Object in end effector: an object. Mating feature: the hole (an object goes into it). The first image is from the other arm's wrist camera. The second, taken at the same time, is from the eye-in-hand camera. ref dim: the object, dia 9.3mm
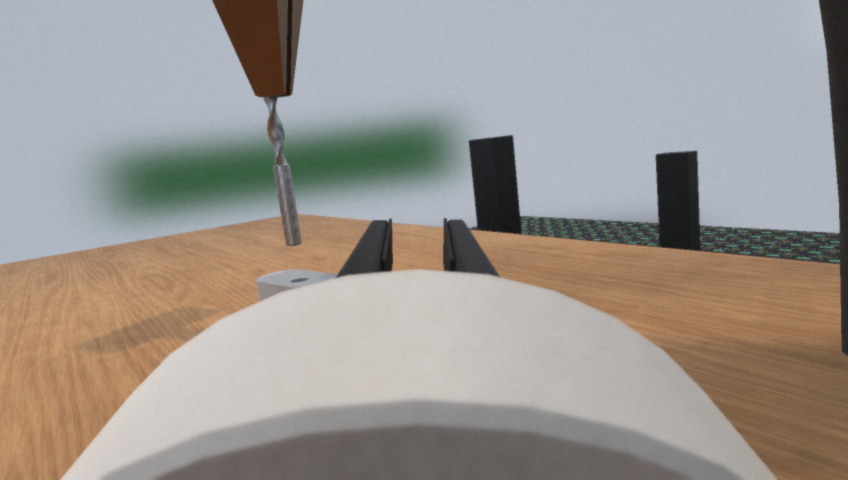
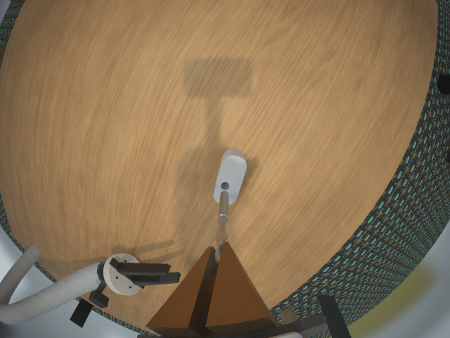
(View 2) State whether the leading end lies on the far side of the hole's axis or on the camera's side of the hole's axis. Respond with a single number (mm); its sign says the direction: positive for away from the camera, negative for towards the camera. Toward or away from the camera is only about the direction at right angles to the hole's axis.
0.0
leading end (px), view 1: (294, 245)
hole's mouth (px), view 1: (299, 279)
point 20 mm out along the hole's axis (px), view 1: (294, 246)
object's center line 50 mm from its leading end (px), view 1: (280, 159)
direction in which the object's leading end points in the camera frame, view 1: [0.12, 0.98, 0.17]
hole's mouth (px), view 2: (225, 186)
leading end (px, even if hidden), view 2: (224, 194)
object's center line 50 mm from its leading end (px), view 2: (223, 220)
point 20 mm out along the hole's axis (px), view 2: (224, 193)
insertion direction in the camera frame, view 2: [0.00, -0.35, 0.94]
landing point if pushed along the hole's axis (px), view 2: (225, 186)
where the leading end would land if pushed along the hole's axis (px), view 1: (299, 279)
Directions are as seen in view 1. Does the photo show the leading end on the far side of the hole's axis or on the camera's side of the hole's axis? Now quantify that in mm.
0.0 mm
